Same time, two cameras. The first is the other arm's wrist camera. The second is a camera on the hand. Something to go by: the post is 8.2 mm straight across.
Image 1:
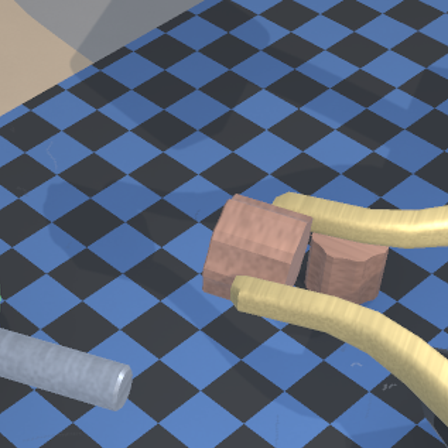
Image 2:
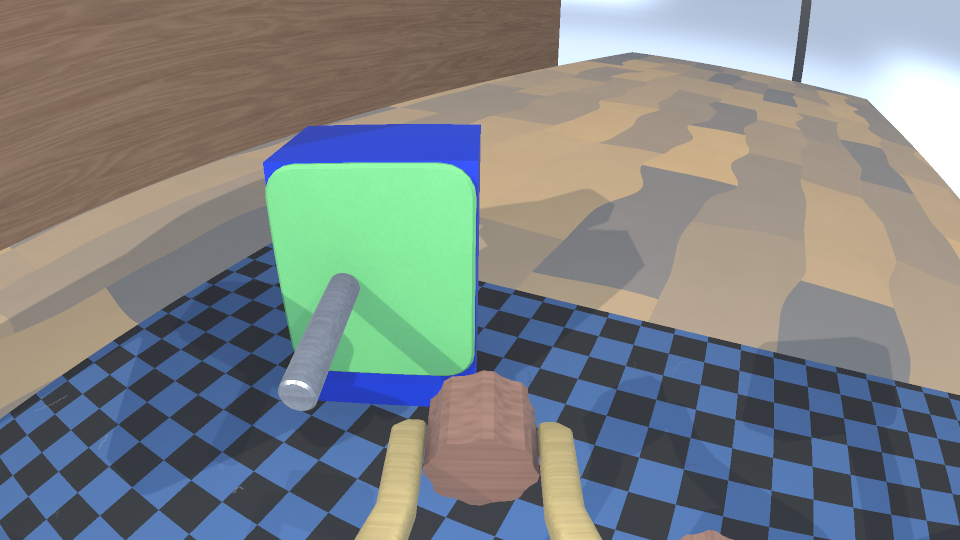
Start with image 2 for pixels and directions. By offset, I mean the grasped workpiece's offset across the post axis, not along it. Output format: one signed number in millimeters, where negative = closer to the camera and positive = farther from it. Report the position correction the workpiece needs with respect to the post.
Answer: 12.8
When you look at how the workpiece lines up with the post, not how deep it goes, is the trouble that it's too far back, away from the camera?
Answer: No
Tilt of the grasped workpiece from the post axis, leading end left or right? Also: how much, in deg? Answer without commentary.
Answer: Left, 1.2°
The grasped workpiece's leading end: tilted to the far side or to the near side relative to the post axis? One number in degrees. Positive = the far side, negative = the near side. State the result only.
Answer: -4.0
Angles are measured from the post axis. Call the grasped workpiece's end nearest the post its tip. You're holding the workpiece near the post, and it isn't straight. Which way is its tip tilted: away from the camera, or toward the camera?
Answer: toward
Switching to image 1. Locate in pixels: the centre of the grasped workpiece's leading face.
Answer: [218, 243]
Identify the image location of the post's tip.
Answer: [124, 389]
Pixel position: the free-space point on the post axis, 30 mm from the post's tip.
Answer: [292, 439]
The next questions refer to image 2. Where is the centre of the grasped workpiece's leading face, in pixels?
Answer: [482, 406]
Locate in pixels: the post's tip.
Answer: [296, 397]
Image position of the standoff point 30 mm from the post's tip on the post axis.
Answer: [248, 520]
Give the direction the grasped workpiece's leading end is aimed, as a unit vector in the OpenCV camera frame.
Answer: [0.00, -0.54, 0.84]
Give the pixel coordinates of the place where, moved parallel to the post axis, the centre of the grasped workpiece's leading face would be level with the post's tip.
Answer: [482, 392]
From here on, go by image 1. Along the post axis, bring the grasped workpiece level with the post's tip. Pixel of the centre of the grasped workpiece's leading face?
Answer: [198, 237]
